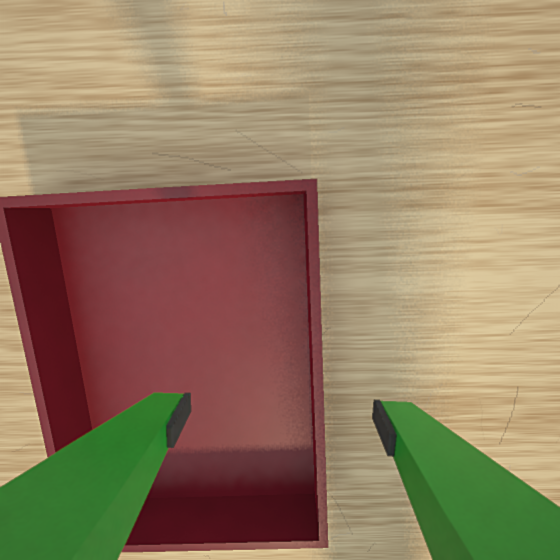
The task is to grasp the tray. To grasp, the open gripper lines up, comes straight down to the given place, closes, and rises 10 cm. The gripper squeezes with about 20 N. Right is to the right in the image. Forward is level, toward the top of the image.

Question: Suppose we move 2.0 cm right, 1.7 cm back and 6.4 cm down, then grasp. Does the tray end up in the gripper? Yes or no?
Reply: Yes

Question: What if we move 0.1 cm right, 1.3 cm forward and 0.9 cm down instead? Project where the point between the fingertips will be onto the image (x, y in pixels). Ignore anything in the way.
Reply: [284, 348]

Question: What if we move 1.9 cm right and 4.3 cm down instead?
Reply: [330, 345]

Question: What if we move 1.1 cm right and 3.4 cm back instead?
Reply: [318, 509]

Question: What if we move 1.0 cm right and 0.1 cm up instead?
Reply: [318, 407]
